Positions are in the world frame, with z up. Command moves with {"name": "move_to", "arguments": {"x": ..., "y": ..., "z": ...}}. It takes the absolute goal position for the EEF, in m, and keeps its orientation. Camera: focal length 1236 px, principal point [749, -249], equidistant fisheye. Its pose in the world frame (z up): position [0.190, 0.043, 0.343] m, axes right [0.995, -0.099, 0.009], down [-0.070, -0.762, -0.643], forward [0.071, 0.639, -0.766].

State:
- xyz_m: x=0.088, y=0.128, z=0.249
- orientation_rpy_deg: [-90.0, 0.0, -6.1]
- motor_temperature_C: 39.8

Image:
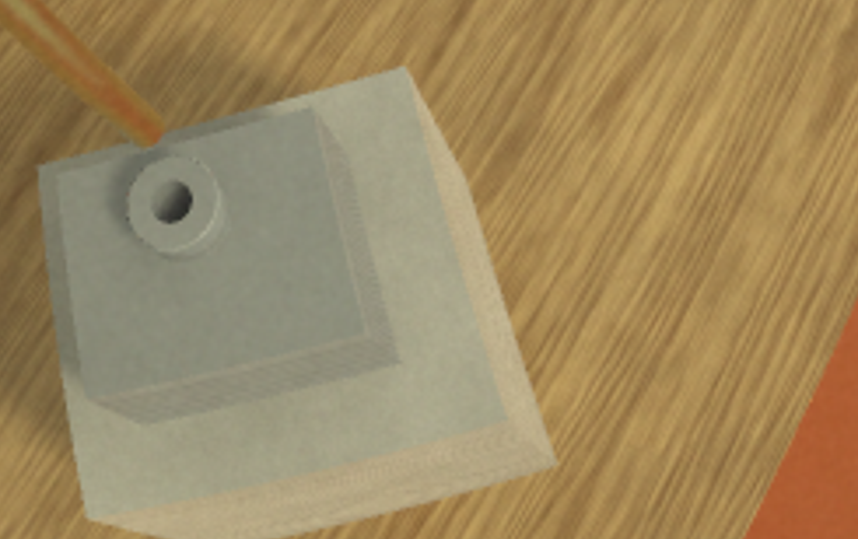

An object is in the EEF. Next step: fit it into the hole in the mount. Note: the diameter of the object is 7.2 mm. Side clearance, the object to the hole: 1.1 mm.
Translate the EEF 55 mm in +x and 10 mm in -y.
{"name": "move_to", "arguments": {"x": 0.143, "y": 0.118, "z": 0.249}}
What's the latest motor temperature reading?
39.8 C
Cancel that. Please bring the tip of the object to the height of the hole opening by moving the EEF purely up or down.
{"name": "move_to", "arguments": {"x": 0.088, "y": 0.128, "z": 0.209}}
